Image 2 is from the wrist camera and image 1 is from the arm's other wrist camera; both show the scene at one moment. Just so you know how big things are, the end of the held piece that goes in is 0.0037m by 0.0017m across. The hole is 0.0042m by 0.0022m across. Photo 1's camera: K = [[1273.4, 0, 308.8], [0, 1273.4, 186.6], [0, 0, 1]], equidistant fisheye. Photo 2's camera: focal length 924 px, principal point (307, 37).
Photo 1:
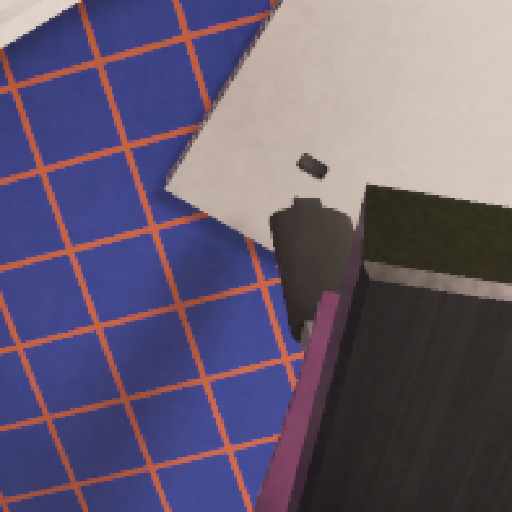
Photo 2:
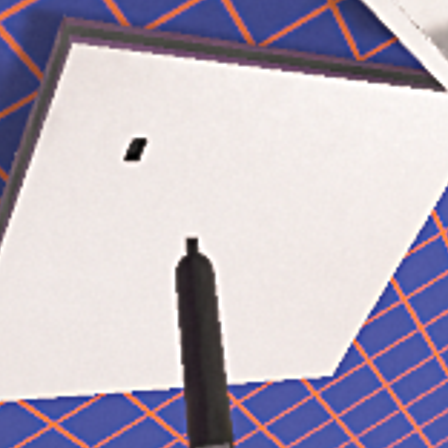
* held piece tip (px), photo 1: (305, 202)
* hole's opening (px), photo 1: (312, 166)
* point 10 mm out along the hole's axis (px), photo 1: (315, 189)
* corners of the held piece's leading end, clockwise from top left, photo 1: (292, 196), (320, 197), (318, 208), (291, 206)
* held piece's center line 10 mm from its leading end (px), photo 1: (316, 246)
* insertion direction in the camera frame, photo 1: [-0.04, -0.33, 0.94]
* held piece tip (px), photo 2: (191, 244)
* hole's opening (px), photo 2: (135, 150)
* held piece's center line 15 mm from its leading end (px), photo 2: (202, 353)
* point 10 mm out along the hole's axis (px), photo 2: (153, 197)
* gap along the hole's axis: 22 mm
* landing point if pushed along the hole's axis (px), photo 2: (148, 136)
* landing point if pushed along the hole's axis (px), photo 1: (300, 151)

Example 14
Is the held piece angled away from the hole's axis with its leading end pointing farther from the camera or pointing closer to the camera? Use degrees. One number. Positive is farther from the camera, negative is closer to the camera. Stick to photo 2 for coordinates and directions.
-5.4

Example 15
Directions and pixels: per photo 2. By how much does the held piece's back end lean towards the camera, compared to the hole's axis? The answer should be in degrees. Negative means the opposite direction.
-5.4

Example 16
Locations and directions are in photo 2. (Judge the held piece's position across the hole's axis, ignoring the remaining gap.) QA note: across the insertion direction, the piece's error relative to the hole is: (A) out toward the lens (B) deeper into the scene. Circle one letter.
A

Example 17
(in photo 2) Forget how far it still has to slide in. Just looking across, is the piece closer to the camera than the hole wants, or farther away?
closer

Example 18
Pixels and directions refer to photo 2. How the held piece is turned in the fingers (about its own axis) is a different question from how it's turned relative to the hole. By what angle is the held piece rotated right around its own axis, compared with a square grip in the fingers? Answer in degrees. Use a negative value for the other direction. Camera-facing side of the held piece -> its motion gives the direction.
+0.9

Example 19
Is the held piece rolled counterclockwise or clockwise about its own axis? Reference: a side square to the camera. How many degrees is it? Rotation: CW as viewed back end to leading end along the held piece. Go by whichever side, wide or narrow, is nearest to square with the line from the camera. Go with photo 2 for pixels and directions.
Hard to tell from this view: somewhere between 24.0 deg clockwise and 13.0 deg counterclockwise. A closer look or another angle would help.

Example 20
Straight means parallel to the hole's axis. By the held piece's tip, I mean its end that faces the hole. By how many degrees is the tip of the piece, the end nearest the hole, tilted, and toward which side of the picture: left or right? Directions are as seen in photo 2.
13.5° to the right

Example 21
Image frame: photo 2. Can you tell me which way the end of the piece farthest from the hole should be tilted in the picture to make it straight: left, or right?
Right

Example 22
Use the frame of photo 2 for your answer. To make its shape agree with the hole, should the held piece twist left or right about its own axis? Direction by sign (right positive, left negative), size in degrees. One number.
+24.8

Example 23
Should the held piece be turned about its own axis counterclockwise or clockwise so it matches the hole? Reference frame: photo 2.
clockwise

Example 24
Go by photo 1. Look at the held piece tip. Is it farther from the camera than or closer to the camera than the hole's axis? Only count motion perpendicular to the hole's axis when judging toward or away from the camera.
closer

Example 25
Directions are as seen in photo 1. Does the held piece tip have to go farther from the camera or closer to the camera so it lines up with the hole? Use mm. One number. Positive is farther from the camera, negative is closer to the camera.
+3

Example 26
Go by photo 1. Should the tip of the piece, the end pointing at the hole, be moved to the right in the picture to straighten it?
Yes

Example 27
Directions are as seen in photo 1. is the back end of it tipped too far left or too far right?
right
